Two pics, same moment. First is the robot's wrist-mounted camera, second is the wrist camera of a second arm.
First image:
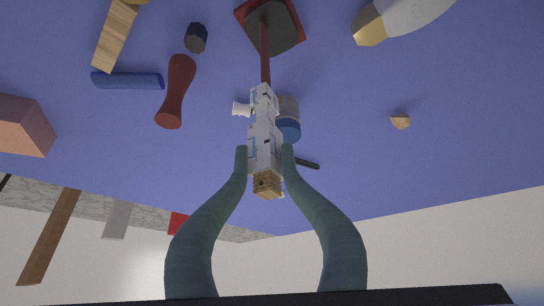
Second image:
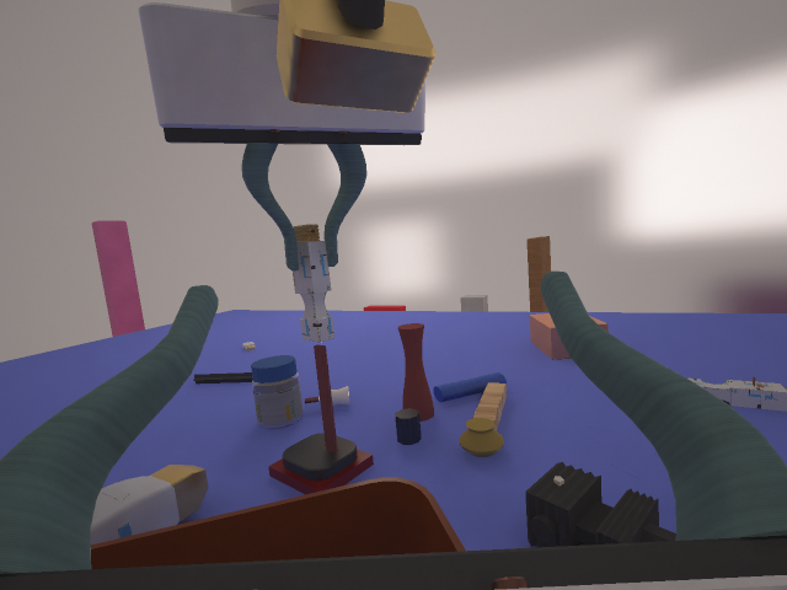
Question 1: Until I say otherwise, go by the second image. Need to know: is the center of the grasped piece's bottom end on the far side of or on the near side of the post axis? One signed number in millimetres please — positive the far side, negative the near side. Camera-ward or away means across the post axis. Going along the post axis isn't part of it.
+6
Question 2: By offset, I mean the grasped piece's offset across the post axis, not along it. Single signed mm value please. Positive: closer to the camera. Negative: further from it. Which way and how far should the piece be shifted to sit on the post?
6
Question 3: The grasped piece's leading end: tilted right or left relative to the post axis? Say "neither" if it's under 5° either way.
neither
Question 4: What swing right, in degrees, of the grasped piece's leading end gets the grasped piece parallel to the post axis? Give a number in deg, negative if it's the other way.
0
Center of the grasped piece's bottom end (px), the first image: (264, 94)
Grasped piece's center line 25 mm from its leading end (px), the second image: (314, 298)
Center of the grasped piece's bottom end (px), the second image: (318, 339)
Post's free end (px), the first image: (265, 83)
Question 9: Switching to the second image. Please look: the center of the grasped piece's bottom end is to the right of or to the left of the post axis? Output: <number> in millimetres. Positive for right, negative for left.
0
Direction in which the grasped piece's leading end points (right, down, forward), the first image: [-0.04, -0.85, 0.53]
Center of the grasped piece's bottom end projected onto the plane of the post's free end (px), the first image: (264, 90)
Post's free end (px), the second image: (319, 346)
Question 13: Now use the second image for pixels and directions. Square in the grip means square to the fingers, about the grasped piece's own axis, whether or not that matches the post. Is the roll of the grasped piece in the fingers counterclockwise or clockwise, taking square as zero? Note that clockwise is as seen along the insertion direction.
Counterclockwise
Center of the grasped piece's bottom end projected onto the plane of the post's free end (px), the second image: (319, 343)
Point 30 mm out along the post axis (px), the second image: (313, 296)
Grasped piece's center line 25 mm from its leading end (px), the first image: (265, 124)
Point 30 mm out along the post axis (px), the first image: (267, 120)
